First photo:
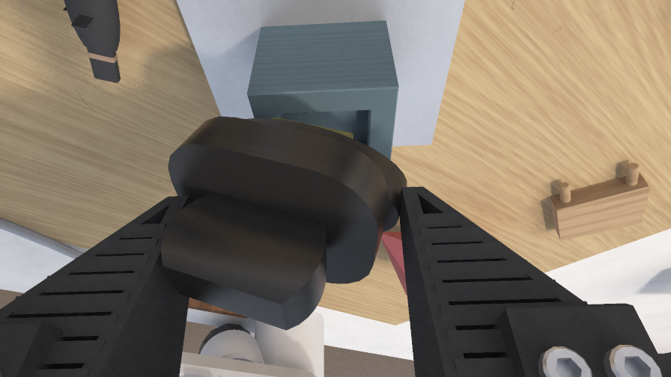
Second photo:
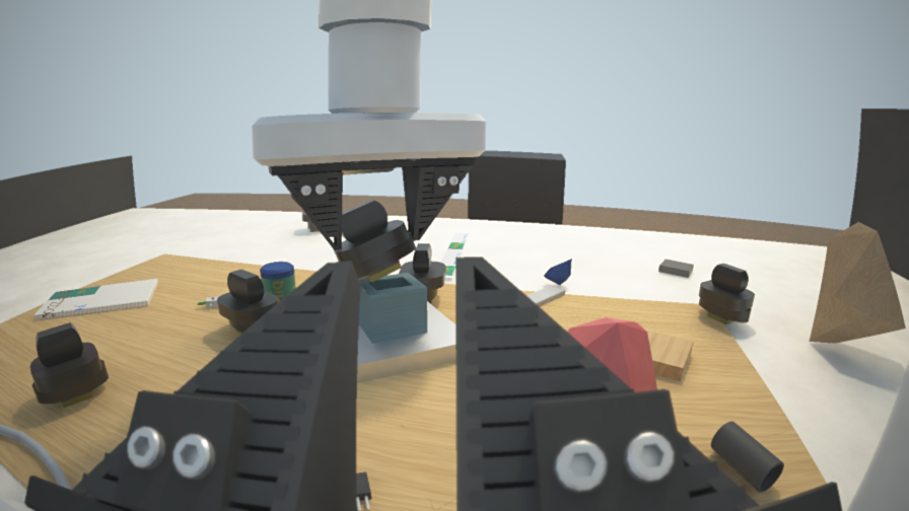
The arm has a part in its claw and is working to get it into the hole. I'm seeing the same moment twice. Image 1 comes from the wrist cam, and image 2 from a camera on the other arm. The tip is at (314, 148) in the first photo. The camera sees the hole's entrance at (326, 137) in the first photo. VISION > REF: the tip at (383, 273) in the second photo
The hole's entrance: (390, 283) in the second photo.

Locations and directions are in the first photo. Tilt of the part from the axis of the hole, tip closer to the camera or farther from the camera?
Farther

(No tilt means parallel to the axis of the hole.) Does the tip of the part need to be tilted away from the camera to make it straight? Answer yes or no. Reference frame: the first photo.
no

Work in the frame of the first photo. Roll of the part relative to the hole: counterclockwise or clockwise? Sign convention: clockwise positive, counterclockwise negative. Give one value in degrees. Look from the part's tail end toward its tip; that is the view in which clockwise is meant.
2

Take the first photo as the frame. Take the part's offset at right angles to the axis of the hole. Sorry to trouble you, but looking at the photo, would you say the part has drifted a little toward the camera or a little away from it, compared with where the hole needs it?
toward

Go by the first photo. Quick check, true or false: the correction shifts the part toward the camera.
False

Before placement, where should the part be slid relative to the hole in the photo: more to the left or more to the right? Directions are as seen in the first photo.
It should be slid more to the right.

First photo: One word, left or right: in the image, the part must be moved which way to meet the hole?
right

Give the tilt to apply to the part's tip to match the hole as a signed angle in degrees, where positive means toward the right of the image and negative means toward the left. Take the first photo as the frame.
-19°

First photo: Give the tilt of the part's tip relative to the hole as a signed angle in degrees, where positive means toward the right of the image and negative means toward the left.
+19°

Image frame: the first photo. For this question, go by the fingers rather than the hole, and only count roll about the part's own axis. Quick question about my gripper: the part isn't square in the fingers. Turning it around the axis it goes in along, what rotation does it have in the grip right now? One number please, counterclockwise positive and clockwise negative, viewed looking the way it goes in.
-4°

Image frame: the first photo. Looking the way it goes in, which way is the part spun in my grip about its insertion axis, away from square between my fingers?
Clockwise

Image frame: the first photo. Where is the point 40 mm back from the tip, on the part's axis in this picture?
(239, 274)

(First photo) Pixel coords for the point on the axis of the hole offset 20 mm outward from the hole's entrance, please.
(326, 195)

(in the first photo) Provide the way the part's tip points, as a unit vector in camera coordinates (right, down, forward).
[0.31, -0.67, 0.67]

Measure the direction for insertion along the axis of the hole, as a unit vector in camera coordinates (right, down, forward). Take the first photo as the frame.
[-0.01, -0.80, 0.61]

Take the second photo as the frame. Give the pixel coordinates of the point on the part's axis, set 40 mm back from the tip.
(359, 215)

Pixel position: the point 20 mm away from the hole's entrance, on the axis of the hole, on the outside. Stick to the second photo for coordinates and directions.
(389, 252)

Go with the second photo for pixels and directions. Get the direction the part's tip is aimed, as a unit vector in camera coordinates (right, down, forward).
[0.34, 0.90, 0.28]

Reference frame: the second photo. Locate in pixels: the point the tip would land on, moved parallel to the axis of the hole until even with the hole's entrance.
(384, 282)

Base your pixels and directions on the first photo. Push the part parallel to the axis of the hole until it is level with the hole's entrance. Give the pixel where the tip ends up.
(314, 131)
